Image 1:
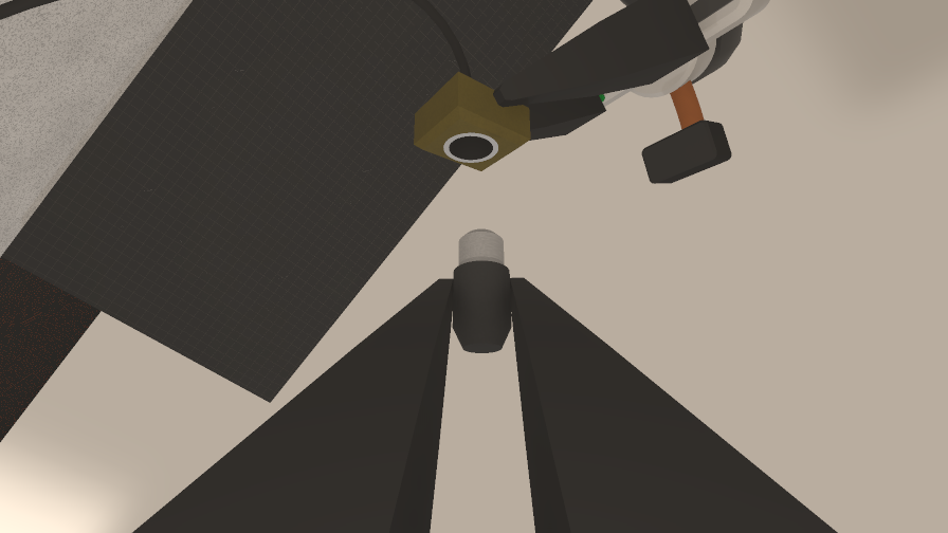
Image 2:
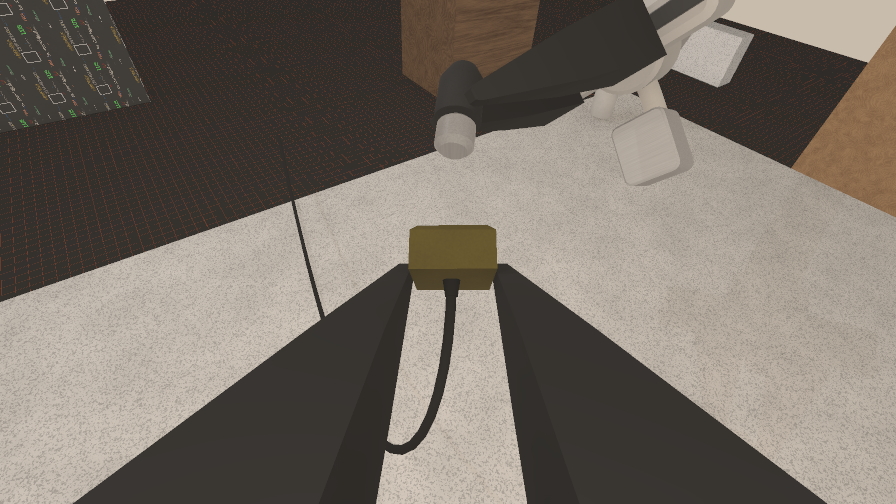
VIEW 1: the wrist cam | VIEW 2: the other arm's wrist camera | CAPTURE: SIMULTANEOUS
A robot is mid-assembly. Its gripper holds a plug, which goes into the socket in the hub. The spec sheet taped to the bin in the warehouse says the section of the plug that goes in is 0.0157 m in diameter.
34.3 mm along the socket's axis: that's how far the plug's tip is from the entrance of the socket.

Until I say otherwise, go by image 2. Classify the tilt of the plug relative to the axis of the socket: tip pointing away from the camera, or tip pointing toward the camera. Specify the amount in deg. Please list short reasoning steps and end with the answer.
Tip at (453, 151)
30 mm back along its center line: (461, 90)
If it were straight, that would be at (453, 86)
The difference has a component of 4.1 px away from the camera
At about 1.61 px/mm, that's 4.1 / 1.61 = 2.5 mm
Its back end leans asin(2.5 / 30) = 5° that way, so its tip points toward the camera
Final answer: Toward, 5°
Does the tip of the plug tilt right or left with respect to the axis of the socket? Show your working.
Tip at (453, 151)
30 mm back along its center line: (461, 90)
If it were straight, that would be at (453, 86)
The difference has a component of 8.1 px right
At about 2.44 px/mm, that's 8.1 / 2.44 = 3.3 mm
Its back end leans asin(3.3 / 30) = 6° that way, so its tip points left
Final answer: Left
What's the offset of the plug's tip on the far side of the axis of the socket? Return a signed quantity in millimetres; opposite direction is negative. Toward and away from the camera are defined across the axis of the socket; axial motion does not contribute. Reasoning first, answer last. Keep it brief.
Image 2: tip at (453, 151), socket at (451, 238)
Image 1: tip at (481, 236), socket at (471, 148)
Let g be the gap along the axis, d the offset away from image 2's camera, and s the offset to the right in image 2
s ≈ 0.6 mm
In image 2 it looks 33.7 mm out along the axis: 0.95 g - 0.32 d = 33.7
In image 1 it looks 3.5 mm across the axis (right is positive): -0.8 d + 0.6 s = 3.5
Solving: g = 34.2 mm, d = -3.9 mm
Final answer: -3.9
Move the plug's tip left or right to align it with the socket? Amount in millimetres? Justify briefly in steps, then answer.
Tip at (453, 151), socket at (451, 238)
Gap along the axis ≈ 34.3 mm
Pushed straight in, it lands at (453, 234)
Its miss has a component of 1.7 px right
Scale that way ≈ 2.72 px/mm
Offset = 1.7 / 2.72 = 0.6 mm
Final answer: Left, 0.6 mm
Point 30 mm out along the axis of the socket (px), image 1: (471, 223)
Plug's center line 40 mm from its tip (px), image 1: (482, 347)
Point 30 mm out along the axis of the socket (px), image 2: (451, 166)
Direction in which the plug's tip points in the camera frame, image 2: [-0.11, 0.92, -0.37]
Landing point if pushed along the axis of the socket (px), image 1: (480, 151)
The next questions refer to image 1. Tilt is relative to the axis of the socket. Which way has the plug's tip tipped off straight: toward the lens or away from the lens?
Away from the lens, by 8°.
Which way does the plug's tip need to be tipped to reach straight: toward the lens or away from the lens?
Toward the lens, by 8°.
